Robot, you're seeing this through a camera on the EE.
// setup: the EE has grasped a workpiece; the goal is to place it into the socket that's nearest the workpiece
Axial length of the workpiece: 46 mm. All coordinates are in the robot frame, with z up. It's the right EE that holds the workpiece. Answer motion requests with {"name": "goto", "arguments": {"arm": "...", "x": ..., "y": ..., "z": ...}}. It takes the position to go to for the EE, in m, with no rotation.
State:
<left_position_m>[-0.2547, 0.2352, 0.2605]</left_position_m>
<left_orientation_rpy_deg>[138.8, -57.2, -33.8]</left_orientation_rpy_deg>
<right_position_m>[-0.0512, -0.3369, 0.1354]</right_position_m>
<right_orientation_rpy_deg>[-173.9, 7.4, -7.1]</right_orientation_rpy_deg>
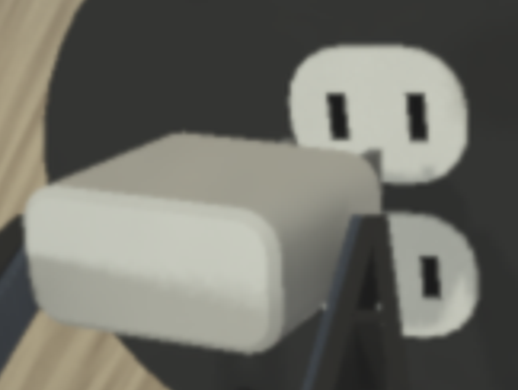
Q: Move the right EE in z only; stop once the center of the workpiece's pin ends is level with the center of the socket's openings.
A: {"name": "goto", "arguments": {"arm": "right", "x": -0.0512, "y": -0.3369, "z": 0.1059}}

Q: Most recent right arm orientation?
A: [-173.9, 7.4, -7.1]
